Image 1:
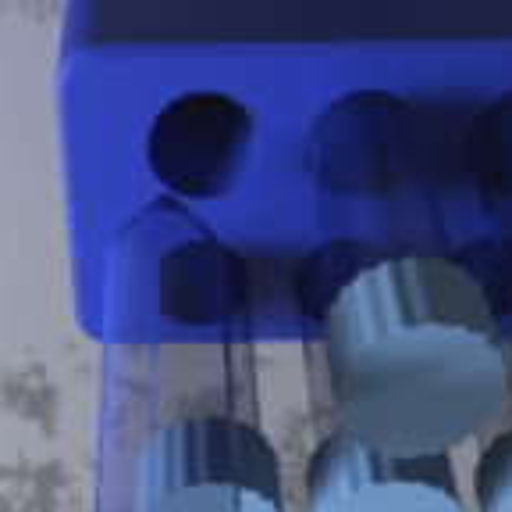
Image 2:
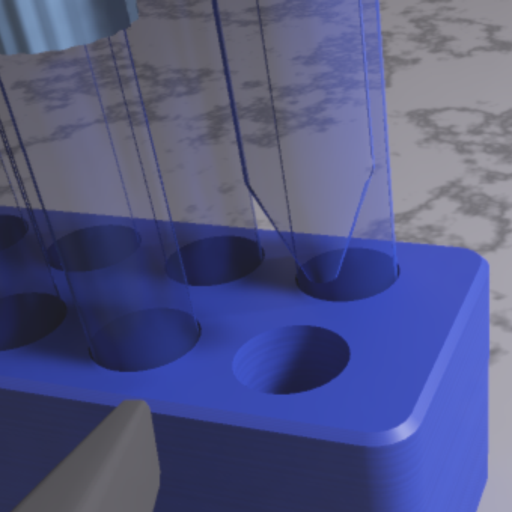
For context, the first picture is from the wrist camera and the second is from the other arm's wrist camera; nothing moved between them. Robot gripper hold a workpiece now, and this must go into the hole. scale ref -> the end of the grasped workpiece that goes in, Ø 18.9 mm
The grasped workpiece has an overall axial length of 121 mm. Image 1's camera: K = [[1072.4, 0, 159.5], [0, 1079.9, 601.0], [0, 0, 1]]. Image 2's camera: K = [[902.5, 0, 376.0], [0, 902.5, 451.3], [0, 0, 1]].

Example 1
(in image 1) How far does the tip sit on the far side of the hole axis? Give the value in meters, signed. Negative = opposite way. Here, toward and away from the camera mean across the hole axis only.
+0.0020
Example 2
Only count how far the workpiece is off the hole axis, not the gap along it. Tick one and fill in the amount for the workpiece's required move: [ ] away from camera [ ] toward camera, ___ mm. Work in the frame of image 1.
Toward camera, 2.0 mm
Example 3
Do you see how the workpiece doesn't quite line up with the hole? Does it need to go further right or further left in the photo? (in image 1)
It needs to go further right.
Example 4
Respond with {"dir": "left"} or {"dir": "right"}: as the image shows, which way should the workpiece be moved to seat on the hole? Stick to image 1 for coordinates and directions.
{"dir": "right"}
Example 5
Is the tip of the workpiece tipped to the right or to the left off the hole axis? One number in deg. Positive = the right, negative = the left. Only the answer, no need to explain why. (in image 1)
0
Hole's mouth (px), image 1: (202,147)
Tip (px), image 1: (165,206)
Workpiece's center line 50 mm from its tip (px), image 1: (166,402)
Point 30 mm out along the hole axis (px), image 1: (207,244)
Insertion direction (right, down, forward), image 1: [0.00, -0.78, 0.63]
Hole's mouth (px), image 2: (291,358)
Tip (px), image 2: (322,275)
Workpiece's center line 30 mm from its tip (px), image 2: (297,78)
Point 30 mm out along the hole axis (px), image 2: (263,189)
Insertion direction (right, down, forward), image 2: [0.08, 0.75, 0.66]
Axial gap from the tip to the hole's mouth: 0.0153 m
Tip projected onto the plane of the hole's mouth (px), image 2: (333,355)
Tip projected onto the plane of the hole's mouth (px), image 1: (165,159)
